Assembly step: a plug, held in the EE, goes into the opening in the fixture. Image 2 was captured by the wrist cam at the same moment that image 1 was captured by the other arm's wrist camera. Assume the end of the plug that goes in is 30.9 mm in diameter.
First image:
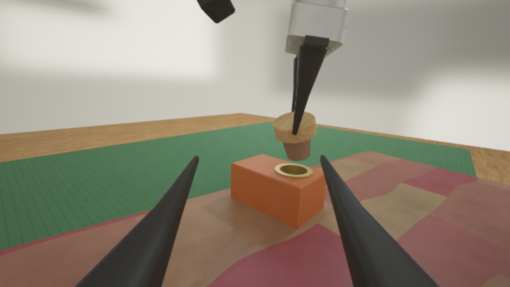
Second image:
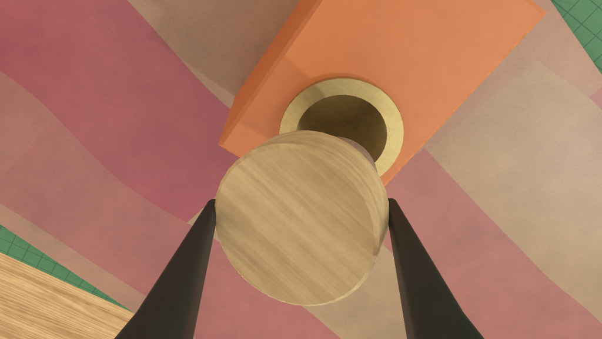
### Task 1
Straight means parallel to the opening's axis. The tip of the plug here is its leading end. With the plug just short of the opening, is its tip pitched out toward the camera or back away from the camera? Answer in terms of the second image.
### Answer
Back away from the camera
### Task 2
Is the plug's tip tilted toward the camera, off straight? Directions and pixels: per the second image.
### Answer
No.
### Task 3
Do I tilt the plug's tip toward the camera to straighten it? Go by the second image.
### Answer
Yes.
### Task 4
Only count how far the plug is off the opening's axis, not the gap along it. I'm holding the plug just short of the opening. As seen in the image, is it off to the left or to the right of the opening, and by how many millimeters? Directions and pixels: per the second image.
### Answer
To the left, 2.1 mm
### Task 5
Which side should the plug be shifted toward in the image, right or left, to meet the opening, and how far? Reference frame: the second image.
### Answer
Right, 2.1 mm
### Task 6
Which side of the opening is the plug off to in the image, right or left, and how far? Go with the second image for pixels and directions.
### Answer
Left, 2.1 mm
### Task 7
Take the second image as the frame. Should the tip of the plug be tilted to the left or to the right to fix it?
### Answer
The tip should be tilted to the left.
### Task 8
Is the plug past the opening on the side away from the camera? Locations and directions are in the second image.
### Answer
Yes
